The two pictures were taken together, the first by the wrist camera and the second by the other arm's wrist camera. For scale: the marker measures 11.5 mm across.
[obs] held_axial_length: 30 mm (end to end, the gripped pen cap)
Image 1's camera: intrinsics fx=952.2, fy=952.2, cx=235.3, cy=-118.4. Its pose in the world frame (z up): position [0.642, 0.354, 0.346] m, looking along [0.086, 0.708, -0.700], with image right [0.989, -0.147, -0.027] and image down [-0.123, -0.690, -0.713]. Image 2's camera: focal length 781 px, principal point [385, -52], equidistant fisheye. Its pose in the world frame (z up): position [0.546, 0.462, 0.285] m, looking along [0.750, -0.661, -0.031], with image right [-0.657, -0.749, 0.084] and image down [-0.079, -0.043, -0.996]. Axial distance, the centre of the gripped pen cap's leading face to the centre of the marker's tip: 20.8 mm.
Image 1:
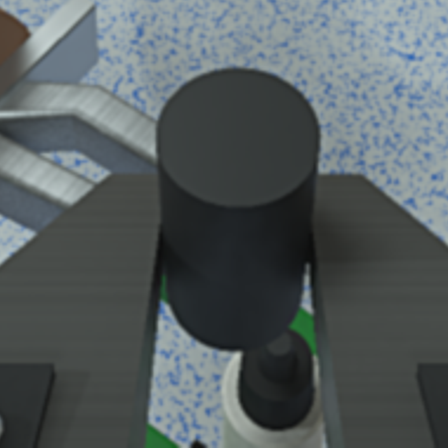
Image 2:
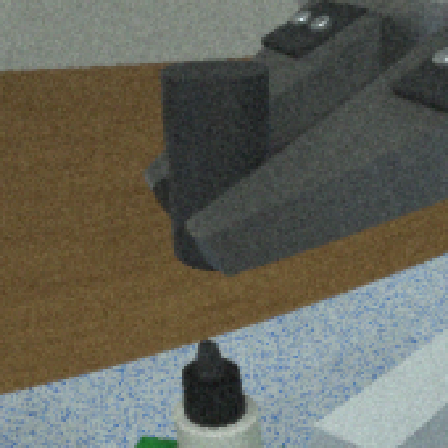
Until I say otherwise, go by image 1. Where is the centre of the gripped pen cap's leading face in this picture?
[234, 283]
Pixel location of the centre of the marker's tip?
[278, 342]
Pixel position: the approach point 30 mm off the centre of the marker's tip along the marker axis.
[285, 221]
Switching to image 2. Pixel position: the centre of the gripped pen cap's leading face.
[225, 250]
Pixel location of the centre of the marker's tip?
[207, 345]
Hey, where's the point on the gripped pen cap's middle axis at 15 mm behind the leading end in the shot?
[219, 162]
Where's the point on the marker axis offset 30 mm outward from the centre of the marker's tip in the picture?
[193, 188]
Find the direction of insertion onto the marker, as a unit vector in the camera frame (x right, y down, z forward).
[0.01, 1.00, 0.06]
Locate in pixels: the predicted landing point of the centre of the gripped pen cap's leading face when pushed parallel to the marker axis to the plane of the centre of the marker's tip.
[234, 357]
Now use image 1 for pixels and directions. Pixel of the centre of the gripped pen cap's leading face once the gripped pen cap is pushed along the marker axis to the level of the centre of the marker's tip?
[234, 362]
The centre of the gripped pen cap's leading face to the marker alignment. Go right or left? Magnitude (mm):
5.8 mm right
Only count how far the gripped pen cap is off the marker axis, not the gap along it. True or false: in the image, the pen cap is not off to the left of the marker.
False
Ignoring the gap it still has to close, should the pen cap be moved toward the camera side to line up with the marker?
No
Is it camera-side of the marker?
Yes.
